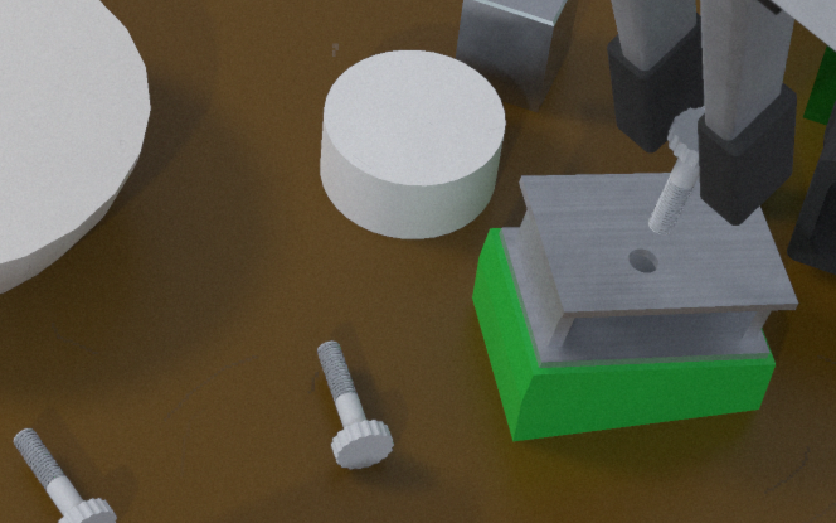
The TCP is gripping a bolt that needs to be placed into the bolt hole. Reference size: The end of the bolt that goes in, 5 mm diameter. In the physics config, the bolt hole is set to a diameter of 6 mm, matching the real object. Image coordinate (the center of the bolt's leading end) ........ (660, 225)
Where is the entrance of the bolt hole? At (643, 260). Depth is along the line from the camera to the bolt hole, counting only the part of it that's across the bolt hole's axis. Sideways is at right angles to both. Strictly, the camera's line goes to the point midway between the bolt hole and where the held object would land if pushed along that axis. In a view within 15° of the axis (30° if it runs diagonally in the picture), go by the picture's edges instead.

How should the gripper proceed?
It's lined up and straight, so guide it straight in.
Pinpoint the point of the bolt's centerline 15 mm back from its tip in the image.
(685, 173)
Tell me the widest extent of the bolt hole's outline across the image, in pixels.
31 px
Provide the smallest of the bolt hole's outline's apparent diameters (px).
22 px
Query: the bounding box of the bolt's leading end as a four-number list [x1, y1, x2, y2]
[648, 215, 672, 235]
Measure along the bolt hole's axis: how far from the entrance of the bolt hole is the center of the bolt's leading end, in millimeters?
10.6 mm
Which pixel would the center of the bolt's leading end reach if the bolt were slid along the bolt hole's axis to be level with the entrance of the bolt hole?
(643, 260)
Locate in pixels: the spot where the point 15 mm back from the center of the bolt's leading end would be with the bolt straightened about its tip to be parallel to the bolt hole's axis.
(685, 173)
